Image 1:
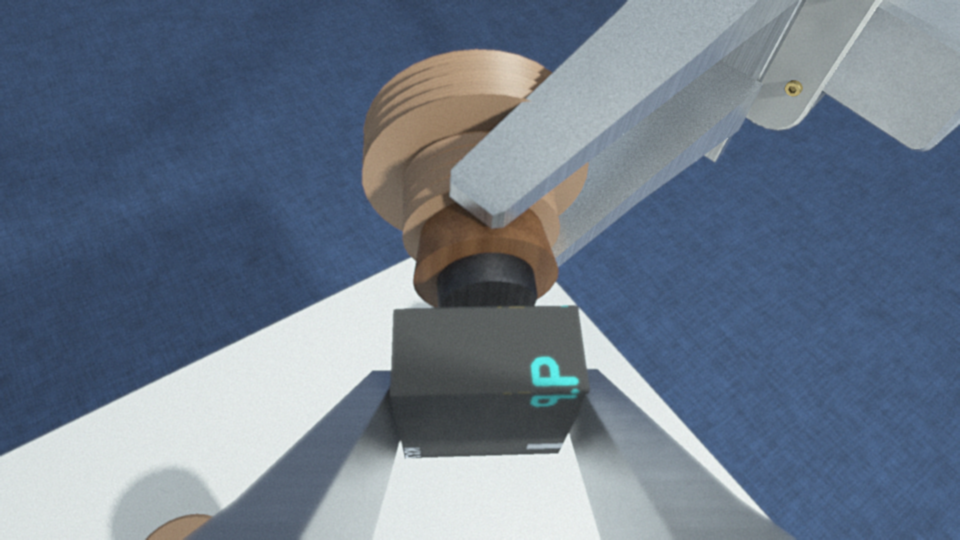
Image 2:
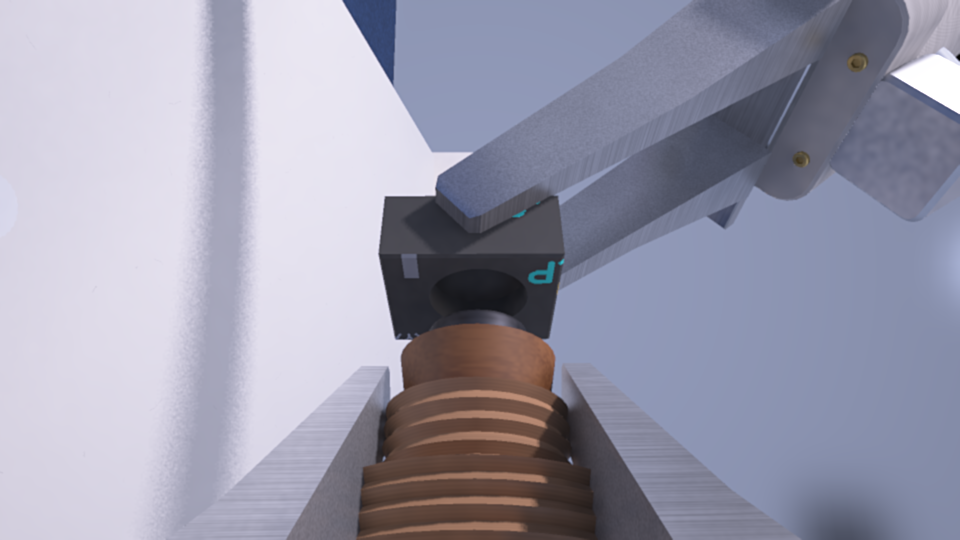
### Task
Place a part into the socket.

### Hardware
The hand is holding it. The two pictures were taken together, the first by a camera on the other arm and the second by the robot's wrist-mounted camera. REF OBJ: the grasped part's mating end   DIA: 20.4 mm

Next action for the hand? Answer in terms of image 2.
Swing the part's back end 2 deg toward the viewer, pivoting on its tip. Then push it straight in.
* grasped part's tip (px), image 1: (488, 306)
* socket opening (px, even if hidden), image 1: (490, 345)
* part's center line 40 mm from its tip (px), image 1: (474, 159)
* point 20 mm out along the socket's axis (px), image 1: (485, 259)
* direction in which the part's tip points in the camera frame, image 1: [0.08, 0.84, -0.54]
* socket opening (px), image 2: (478, 298)
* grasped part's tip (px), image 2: (478, 334)
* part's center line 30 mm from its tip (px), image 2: (476, 484)
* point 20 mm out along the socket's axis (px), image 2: (479, 384)
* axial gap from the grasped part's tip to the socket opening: 8.9 mm
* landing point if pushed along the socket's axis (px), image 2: (477, 298)
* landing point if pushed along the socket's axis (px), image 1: (490, 346)
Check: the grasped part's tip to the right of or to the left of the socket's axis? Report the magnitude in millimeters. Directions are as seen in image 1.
0.0 mm
